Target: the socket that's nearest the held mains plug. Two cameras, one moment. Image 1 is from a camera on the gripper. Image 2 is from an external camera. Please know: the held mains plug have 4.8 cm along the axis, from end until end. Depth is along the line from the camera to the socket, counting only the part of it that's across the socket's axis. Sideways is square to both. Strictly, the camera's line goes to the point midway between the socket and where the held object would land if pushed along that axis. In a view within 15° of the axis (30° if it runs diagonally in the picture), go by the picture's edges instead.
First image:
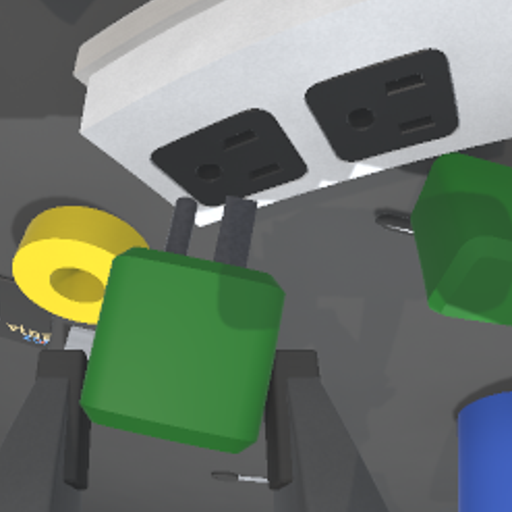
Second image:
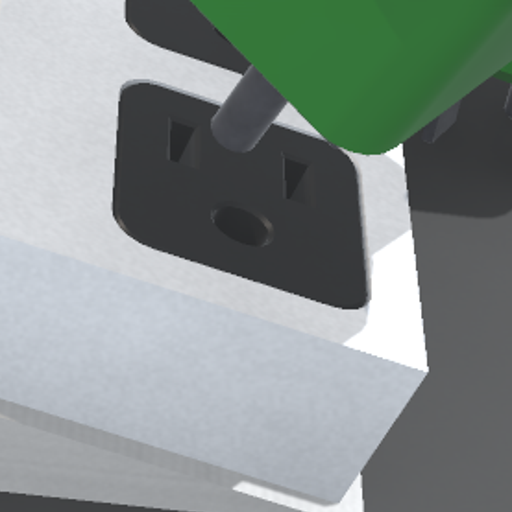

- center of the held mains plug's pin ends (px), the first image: [214, 206]
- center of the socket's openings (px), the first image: [231, 164]
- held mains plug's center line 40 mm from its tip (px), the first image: [175, 395]
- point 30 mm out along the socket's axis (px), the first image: [239, 285]
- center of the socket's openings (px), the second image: [242, 189]
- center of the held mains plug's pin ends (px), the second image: [269, 108]
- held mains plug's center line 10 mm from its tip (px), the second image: [319, 42]
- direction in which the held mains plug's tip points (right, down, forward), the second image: [-0.27, 0.42, 0.87]
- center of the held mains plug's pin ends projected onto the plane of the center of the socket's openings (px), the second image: [220, 201]
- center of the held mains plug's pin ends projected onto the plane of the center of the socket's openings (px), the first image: [212, 164]
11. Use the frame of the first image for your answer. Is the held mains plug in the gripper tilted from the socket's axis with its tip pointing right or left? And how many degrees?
right, 13 deg
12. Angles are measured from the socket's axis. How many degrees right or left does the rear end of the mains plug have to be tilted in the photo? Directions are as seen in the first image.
13° right.
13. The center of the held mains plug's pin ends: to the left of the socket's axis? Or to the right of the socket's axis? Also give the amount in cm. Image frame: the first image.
left, 0.4 cm
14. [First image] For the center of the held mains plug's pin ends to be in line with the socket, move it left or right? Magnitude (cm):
right, 0.4 cm
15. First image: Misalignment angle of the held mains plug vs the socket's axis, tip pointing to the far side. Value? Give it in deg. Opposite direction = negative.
-10
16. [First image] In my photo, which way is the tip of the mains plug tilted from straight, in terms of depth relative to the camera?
Toward the camera
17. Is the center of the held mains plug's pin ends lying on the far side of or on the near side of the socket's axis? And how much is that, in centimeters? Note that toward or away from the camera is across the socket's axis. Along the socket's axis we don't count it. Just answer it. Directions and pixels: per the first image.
near side, 0.1 cm
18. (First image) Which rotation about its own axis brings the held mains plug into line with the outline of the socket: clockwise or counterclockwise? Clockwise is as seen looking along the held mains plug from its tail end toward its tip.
counterclockwise
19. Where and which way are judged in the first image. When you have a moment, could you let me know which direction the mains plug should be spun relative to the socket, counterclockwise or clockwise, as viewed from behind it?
Counterclockwise
